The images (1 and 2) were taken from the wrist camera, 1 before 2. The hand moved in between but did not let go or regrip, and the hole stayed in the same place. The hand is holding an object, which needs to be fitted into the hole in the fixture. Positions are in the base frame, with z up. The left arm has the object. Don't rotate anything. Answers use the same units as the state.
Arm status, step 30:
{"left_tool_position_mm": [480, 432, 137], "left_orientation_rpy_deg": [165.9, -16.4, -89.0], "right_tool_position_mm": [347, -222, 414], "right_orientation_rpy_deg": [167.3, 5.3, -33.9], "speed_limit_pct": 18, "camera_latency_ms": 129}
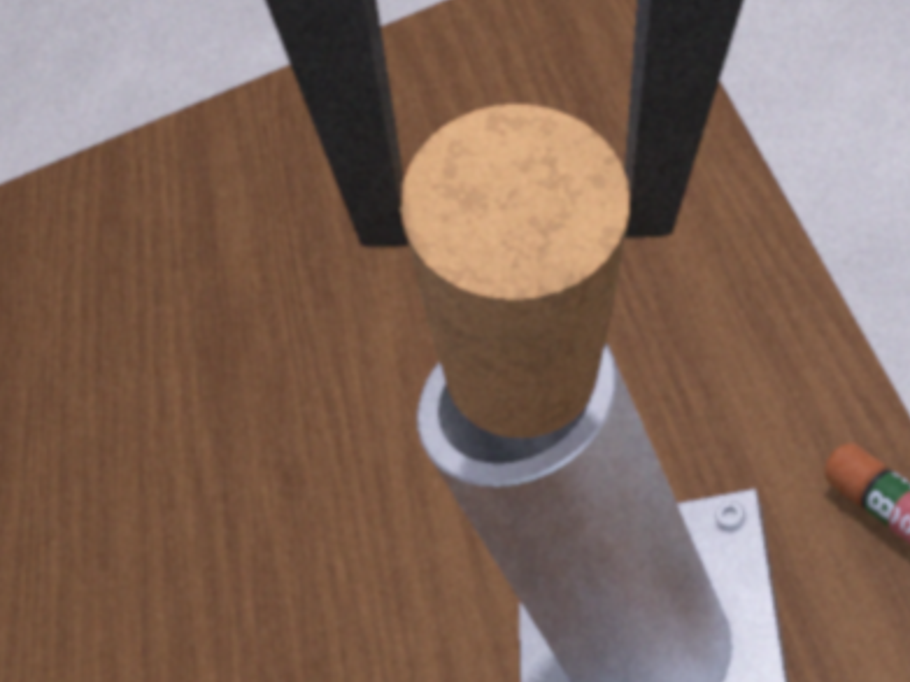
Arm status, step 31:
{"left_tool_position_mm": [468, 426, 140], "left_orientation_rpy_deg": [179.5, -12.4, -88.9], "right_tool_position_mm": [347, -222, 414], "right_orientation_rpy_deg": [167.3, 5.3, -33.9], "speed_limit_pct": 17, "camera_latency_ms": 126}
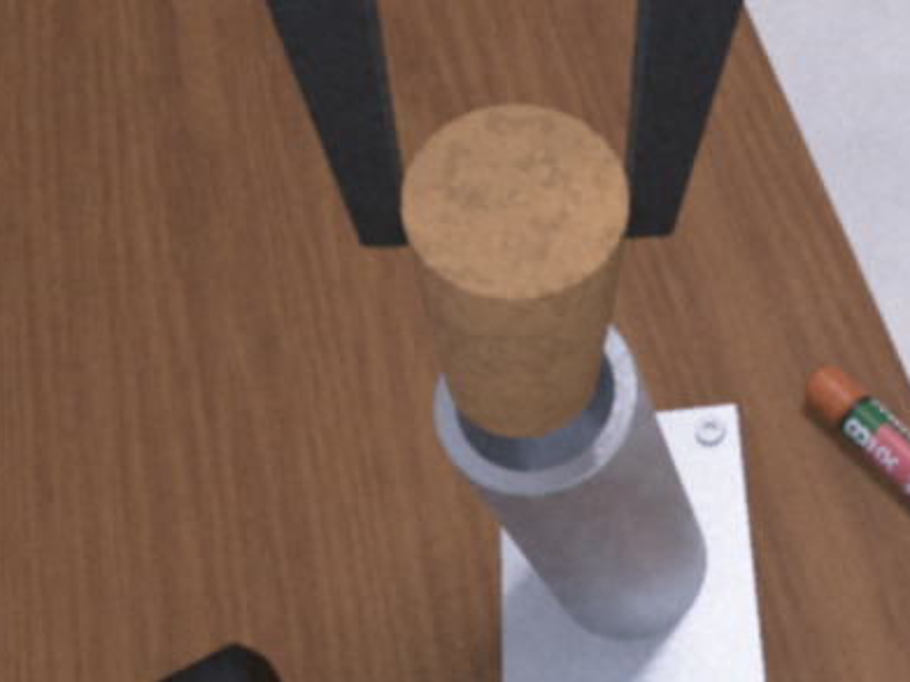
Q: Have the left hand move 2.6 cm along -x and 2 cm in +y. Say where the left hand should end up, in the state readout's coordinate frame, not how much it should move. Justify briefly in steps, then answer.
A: Now at [468, 426, 140]
Move by [-26, 20, 0]
x: 468 - 26 = 442
y: 426 + 20 = 446
z: 140 + 0 = 140
Answer: [442, 446, 140]

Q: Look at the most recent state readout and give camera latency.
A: 126 ms
